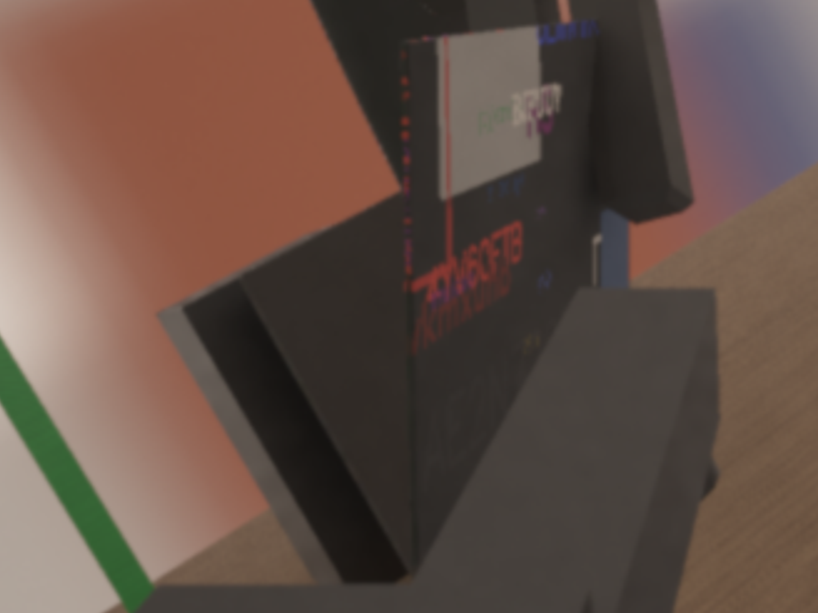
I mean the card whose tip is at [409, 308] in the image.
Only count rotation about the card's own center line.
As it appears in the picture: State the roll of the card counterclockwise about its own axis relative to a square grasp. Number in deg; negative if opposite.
-17

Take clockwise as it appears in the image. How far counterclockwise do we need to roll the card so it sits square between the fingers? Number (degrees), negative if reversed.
17

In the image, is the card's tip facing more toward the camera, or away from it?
toward

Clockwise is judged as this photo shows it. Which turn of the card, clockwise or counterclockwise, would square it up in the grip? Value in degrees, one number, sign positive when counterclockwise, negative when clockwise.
17
